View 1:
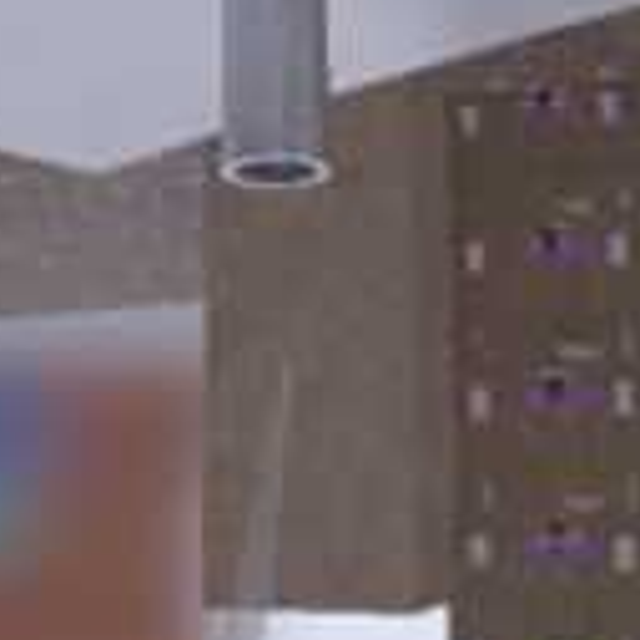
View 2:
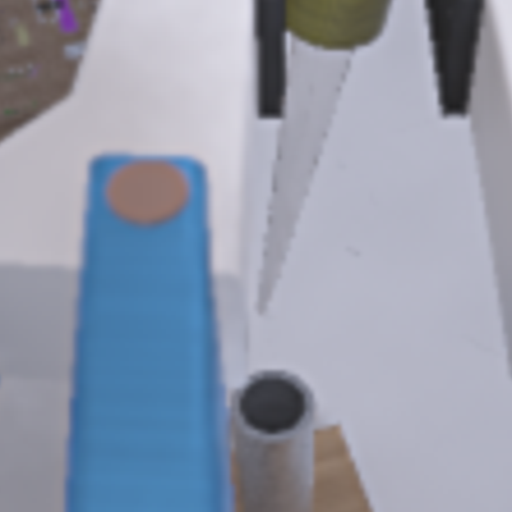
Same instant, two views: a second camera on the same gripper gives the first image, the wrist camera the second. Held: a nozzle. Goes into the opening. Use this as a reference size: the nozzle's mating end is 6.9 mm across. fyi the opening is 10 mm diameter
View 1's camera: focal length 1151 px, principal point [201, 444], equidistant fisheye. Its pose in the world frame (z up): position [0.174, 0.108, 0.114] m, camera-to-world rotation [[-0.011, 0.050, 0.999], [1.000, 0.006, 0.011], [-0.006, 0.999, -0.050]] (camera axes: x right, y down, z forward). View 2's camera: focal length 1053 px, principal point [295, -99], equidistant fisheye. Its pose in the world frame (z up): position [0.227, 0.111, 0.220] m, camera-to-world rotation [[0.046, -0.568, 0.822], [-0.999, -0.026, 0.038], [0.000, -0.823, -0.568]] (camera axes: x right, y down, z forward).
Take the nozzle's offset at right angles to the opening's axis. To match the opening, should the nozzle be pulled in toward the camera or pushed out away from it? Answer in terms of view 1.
Pulled in
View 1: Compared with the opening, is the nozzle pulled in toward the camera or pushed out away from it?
Pushed out
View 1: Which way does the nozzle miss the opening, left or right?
right
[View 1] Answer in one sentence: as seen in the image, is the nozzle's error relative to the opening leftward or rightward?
Its error is rightward.
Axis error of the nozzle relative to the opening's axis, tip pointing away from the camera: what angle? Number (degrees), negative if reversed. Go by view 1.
+1
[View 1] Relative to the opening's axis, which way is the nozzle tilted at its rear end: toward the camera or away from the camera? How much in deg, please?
Toward, 1 degree
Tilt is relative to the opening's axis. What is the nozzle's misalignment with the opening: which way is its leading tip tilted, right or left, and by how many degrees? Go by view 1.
Right, 8 degrees
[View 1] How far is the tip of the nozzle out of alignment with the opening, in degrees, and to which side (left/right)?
8 degrees, right
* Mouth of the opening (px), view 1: [276, 172]
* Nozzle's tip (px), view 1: [287, 358]
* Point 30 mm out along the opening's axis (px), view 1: [277, 432]
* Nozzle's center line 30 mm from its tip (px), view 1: [248, 616]
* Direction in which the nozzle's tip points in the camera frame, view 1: [0.15, -0.99, 0.05]
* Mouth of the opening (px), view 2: [272, 405]
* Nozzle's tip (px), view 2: [261, 310]
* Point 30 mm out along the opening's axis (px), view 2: [268, 298]
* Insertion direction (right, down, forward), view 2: [0.00, 0.82, 0.57]
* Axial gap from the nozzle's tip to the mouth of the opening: 21.2 mm
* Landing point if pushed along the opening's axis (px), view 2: [264, 383]
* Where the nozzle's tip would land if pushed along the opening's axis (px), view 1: [286, 181]
